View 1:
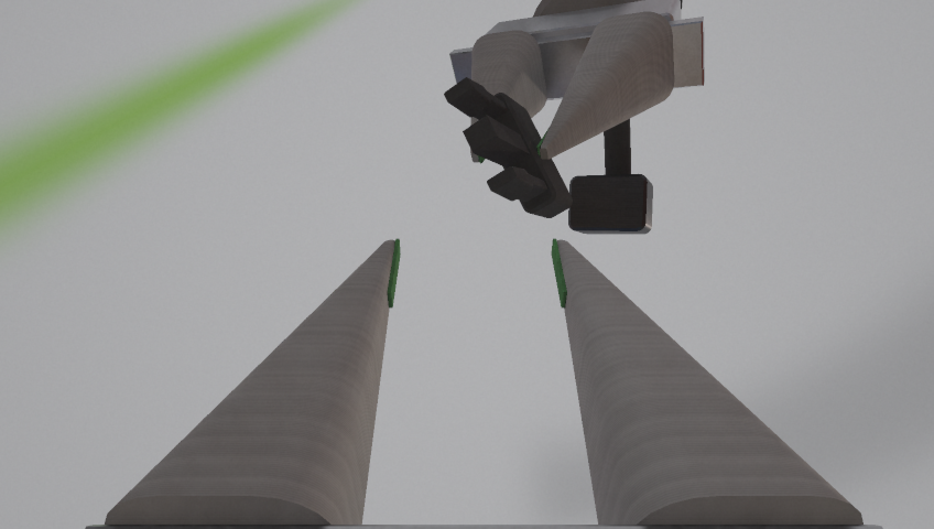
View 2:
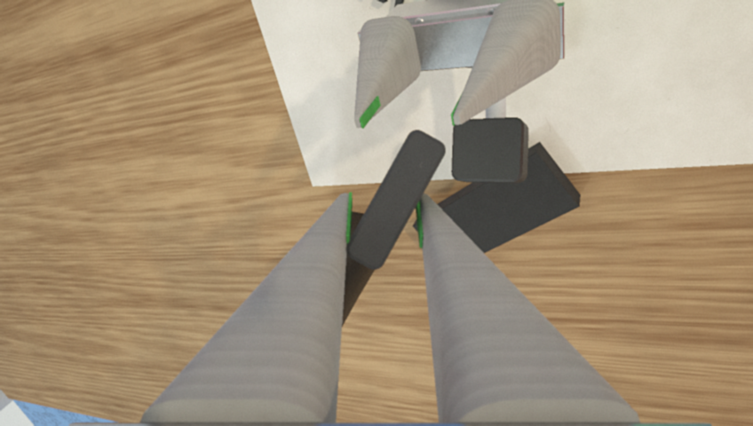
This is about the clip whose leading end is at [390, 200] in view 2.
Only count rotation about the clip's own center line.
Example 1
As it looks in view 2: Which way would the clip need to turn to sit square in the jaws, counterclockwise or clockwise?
Counterclockwise
